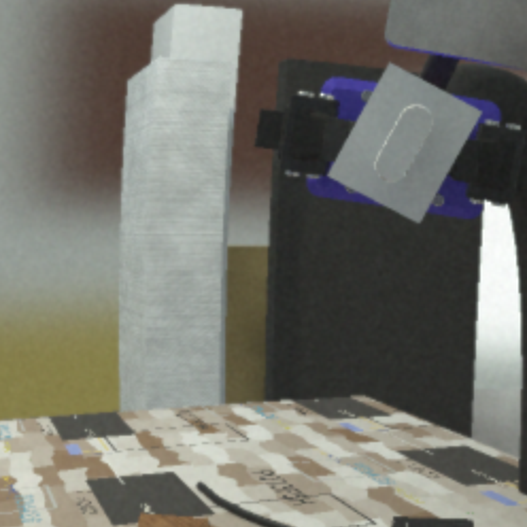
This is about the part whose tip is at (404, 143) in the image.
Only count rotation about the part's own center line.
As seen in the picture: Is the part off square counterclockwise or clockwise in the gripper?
clockwise
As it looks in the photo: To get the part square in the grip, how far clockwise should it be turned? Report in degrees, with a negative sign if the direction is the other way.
-19
